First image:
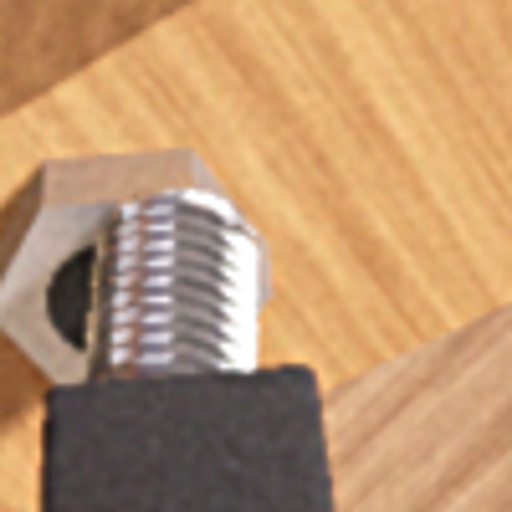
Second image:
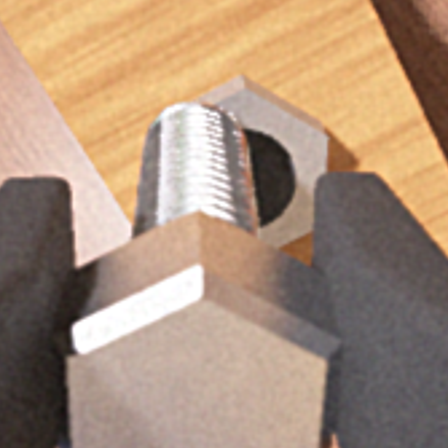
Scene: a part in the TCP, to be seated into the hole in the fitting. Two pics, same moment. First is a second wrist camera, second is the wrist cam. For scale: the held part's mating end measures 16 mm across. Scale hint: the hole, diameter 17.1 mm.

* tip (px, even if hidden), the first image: (177, 248)
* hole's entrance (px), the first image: (128, 302)
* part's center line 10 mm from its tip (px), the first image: (173, 315)
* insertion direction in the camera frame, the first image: [0.01, -0.75, 0.66]
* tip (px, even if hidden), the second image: (195, 148)
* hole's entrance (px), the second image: (241, 181)
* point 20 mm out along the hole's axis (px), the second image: (249, 236)
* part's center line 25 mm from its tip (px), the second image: (195, 227)
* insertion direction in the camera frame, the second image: [-0.03, -0.35, 0.93]
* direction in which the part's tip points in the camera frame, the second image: [-0.02, -0.42, 0.91]
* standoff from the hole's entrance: 0.6 mm
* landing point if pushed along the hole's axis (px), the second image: (195, 147)
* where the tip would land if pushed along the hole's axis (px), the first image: (177, 244)
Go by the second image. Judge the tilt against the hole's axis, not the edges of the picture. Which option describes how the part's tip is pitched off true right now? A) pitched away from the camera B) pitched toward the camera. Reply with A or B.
B
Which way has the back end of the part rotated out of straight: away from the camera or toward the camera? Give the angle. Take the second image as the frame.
Away from the camera, 4°
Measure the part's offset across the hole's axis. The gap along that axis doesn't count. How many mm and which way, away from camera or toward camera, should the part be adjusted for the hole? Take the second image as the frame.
6.2 mm away from the camera.
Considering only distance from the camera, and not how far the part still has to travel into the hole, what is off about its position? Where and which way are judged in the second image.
It is too close to the camera
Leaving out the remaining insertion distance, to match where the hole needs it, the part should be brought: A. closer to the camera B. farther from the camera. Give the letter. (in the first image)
B
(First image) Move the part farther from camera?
Yes
